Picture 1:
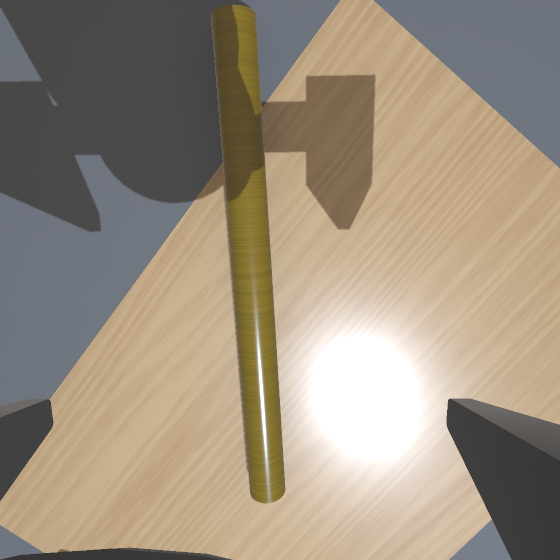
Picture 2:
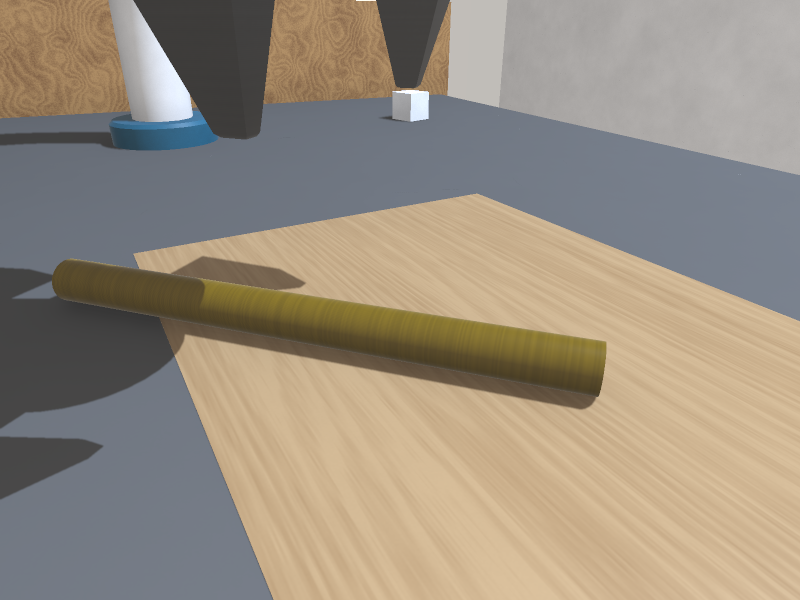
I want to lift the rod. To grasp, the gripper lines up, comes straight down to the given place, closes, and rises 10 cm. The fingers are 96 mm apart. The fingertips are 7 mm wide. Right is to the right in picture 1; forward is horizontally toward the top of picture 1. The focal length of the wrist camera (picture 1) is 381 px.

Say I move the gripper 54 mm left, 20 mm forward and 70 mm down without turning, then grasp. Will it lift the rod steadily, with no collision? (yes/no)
no
